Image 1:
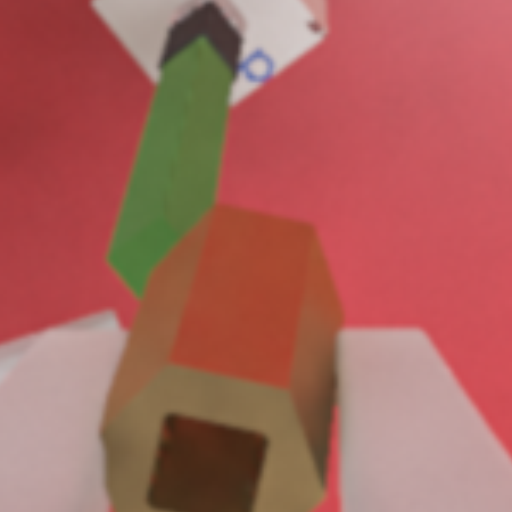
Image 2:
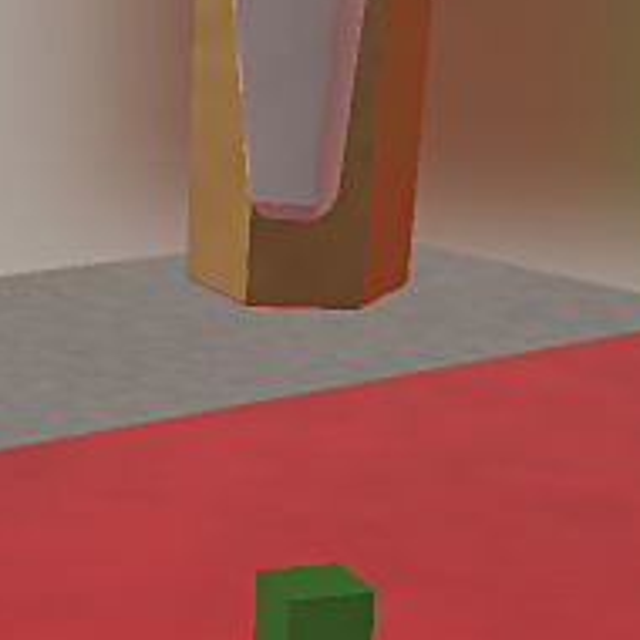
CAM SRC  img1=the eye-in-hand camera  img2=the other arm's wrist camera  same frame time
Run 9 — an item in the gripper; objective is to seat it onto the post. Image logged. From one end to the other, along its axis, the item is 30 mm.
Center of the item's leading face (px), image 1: (248, 290)
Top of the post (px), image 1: (155, 264)
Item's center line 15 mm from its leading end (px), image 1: (229, 372)
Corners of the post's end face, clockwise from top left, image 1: (103, 257), (162, 215), (207, 271), (149, 313)
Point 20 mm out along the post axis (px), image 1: (136, 353)
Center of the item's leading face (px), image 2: (296, 283)
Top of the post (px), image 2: (315, 580)
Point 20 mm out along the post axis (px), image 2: (332, 281)
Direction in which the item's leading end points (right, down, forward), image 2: [-0.04, 0.88, 0.46]
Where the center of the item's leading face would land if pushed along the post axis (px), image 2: (284, 537)
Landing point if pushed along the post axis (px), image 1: (254, 216)
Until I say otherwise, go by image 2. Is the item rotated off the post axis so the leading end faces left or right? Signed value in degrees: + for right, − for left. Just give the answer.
-1
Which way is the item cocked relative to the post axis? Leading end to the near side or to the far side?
Far side
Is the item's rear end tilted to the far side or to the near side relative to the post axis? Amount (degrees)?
Near side, 4 degrees
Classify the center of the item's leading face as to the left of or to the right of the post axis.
Left
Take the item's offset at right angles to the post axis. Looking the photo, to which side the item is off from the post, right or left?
Left
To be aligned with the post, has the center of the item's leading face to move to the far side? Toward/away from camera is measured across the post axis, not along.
No
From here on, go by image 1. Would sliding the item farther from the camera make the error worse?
No
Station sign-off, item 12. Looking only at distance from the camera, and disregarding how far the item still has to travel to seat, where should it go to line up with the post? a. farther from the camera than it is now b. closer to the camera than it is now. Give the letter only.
a
